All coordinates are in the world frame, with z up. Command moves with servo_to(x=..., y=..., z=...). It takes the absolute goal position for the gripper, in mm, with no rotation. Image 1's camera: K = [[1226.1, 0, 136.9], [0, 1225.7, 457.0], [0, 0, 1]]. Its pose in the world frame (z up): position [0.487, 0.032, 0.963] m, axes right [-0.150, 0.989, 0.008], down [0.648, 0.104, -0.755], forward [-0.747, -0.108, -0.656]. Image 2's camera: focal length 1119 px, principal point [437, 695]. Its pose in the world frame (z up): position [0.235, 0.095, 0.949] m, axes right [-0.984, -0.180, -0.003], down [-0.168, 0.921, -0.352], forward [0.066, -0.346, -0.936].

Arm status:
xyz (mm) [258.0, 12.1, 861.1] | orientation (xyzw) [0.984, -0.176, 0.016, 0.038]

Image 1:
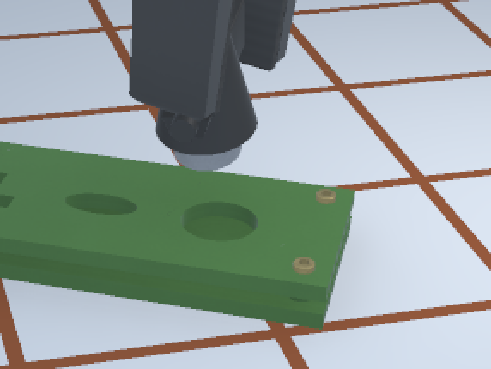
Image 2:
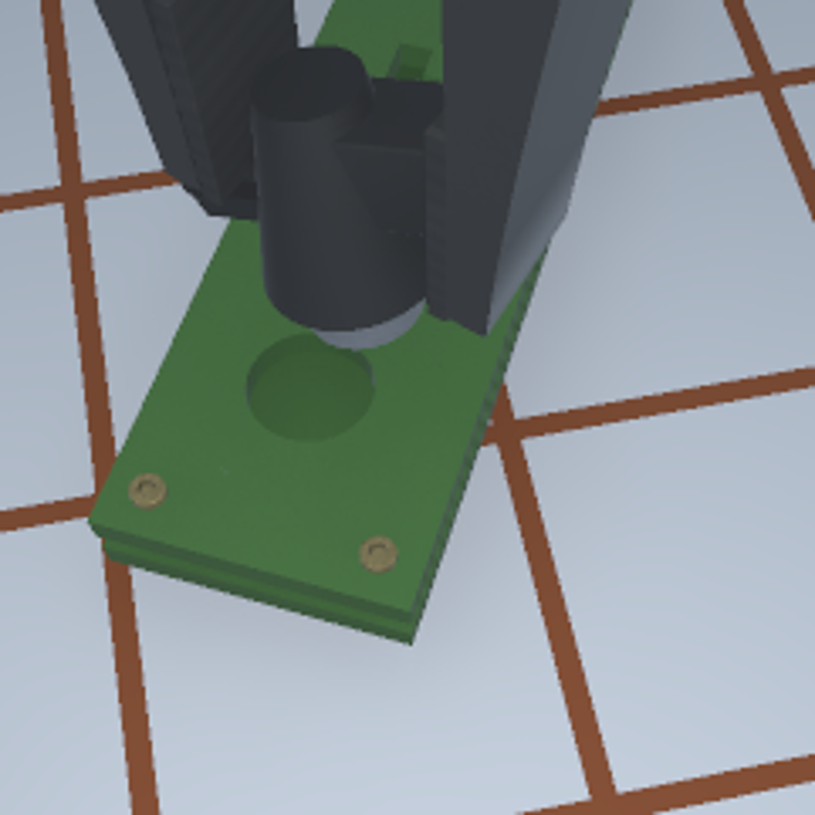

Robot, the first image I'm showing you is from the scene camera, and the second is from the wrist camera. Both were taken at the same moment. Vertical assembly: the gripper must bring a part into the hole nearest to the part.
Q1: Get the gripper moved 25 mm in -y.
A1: servo_to(x=258.0, y=-12.9, z=861.1)
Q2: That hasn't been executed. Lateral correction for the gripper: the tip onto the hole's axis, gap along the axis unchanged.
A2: servo_to(x=264.9, y=15.7, z=861.1)
